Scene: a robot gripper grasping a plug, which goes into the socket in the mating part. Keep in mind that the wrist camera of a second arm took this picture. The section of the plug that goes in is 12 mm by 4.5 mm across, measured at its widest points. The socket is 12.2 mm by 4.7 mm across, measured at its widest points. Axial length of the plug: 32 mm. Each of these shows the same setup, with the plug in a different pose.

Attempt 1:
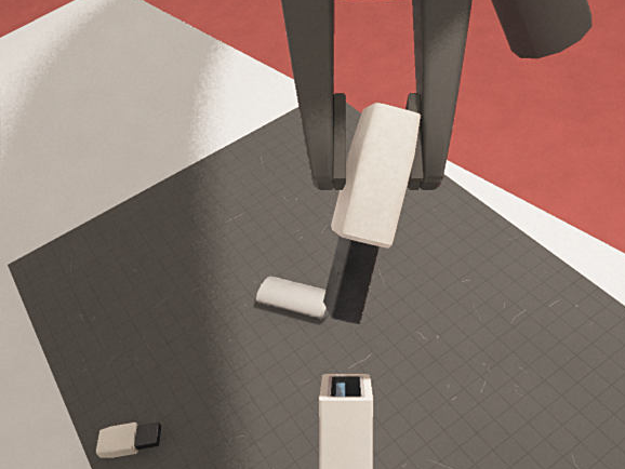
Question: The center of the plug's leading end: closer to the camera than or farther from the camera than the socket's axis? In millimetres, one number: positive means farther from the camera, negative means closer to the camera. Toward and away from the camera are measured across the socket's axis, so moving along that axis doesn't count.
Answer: -3

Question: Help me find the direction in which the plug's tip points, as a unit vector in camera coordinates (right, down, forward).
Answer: [-0.24, 0.97, 0.04]

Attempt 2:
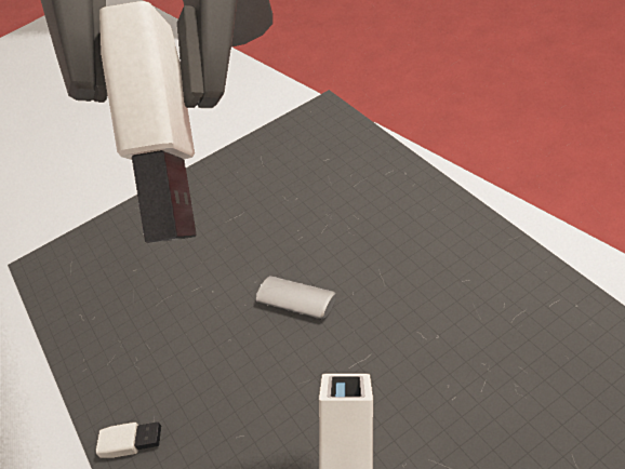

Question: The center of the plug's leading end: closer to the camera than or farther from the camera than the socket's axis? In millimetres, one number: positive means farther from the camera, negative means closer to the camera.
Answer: -8

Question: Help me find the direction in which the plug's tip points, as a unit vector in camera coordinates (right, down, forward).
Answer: [0.16, 0.99, -0.01]

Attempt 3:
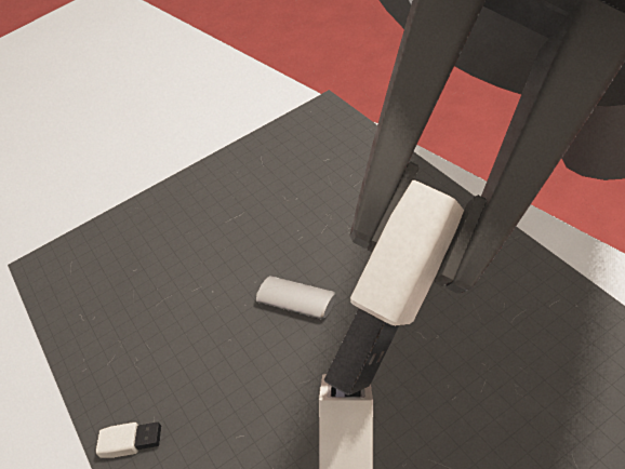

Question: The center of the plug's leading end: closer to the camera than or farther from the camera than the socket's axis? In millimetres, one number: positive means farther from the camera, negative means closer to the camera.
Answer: -6

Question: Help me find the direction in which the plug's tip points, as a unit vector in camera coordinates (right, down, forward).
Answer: [-0.44, 0.90, 0.01]

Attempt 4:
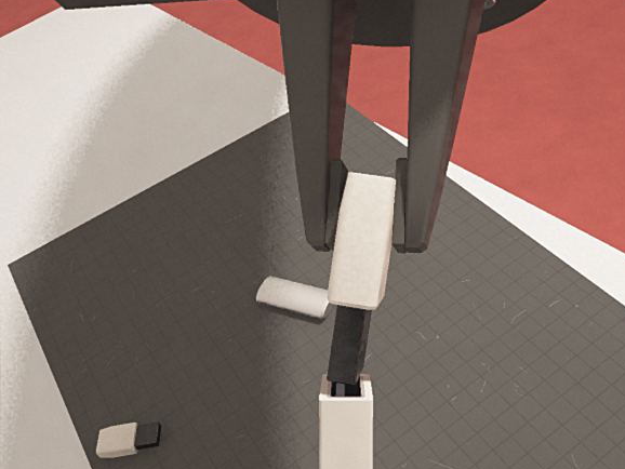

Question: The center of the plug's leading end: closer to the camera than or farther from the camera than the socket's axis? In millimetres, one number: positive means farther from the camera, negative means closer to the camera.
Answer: 0

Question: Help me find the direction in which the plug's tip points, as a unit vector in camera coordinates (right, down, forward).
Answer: [-0.14, 0.99, 0.03]

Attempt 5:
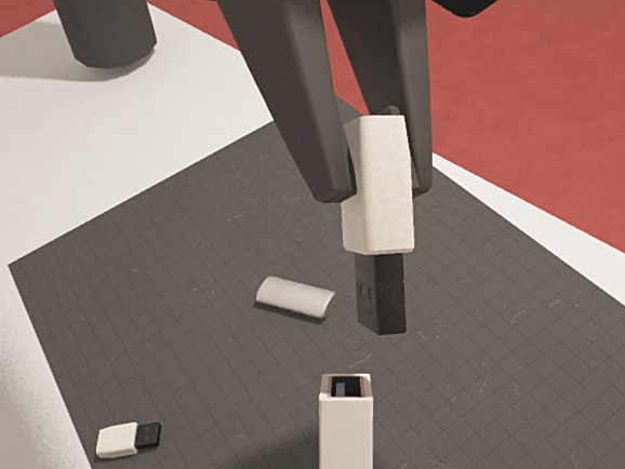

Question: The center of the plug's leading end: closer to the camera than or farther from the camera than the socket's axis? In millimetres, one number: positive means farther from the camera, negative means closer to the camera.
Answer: -3

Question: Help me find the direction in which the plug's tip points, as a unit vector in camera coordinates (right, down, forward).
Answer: [0.05, 1.00, 0.03]

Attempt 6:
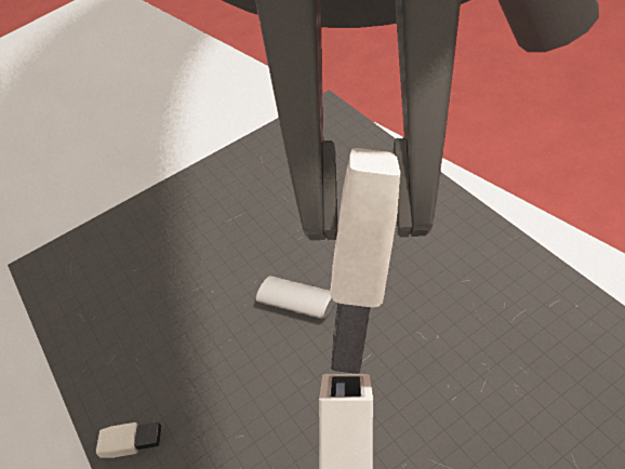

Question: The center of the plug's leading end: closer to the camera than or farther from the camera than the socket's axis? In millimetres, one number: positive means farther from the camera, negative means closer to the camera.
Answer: 0

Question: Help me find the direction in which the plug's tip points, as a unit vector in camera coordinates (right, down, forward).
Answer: [-0.13, 0.94, 0.32]

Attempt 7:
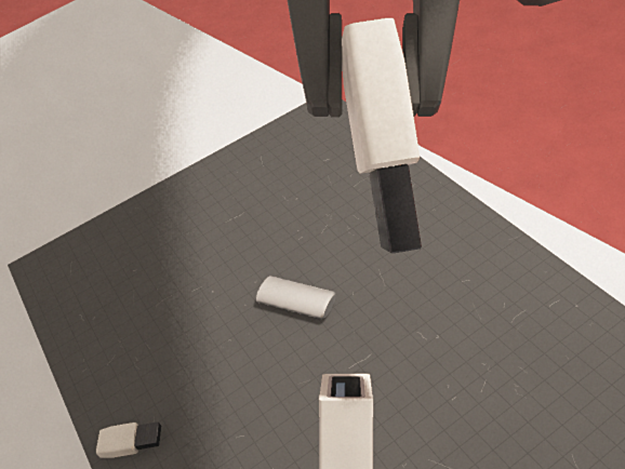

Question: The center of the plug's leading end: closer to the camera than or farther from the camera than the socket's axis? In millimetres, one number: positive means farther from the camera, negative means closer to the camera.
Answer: -8

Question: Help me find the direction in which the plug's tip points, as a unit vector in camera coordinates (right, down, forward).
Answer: [0.16, 0.99, 0.04]

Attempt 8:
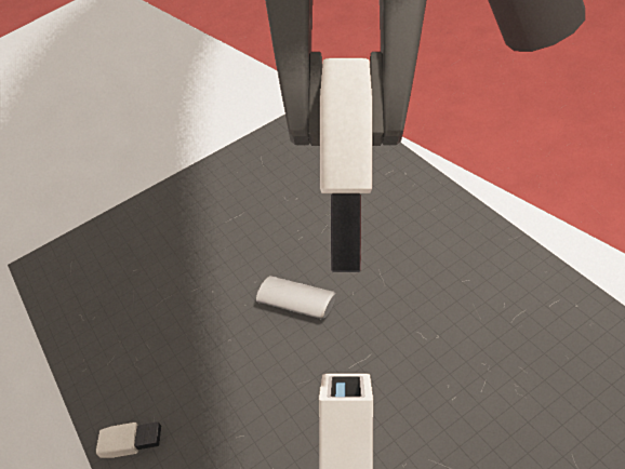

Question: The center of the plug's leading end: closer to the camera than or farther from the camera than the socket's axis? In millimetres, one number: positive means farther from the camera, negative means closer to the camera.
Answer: 0

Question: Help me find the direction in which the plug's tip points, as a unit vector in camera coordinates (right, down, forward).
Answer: [0.00, 1.00, 0.03]
